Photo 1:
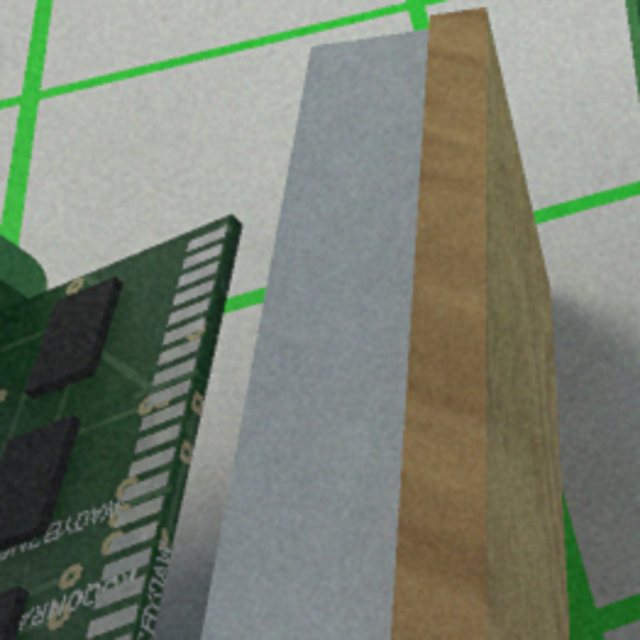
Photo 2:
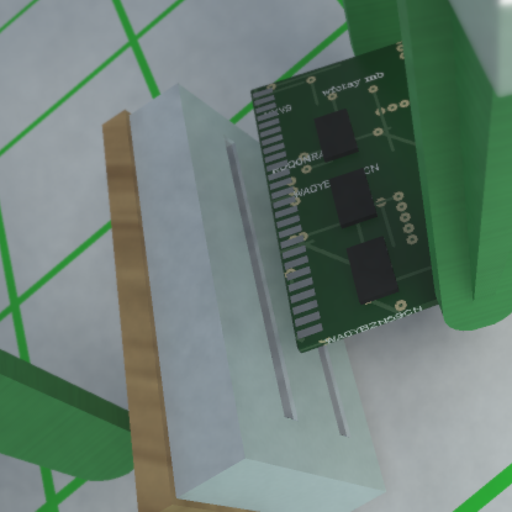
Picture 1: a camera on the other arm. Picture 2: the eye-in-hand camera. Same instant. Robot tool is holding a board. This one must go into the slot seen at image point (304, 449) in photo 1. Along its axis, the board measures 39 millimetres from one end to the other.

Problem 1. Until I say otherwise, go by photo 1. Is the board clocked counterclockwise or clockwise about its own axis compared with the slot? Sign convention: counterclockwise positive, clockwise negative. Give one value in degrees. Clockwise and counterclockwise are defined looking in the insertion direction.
-3
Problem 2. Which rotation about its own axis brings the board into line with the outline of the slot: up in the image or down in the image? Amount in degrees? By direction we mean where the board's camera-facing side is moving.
3 degrees up
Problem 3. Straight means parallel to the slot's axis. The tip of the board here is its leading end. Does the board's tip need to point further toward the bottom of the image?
Yes
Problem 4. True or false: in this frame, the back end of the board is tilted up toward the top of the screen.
False
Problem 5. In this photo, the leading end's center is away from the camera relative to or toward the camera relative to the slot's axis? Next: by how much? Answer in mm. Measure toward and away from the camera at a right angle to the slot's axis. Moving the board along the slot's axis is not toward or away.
6.1 mm toward
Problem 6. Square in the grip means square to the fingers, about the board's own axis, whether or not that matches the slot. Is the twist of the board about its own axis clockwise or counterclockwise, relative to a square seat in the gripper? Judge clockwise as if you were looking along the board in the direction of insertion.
Counterclockwise
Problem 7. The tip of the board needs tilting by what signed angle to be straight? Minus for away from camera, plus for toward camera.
-16°
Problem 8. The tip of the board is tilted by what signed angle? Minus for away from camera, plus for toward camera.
+16°
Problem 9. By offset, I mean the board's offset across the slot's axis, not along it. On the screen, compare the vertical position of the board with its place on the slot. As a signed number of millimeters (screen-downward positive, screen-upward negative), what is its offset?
+1.4 mm
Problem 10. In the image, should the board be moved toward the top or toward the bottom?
Top
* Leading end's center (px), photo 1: (177, 492)
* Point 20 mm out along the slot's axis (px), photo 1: (26, 498)
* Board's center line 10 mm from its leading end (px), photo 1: (55, 540)
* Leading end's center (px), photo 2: (272, 205)
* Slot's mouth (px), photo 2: (256, 261)
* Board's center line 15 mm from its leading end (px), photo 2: (361, 175)
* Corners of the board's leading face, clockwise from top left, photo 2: (250, 92), (253, 98), (299, 349), (296, 344)
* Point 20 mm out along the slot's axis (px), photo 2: (358, 197)
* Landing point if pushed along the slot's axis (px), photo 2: (236, 227)
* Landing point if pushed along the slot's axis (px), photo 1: (282, 474)
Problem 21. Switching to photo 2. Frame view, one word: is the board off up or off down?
up
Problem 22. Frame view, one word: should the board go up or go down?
down
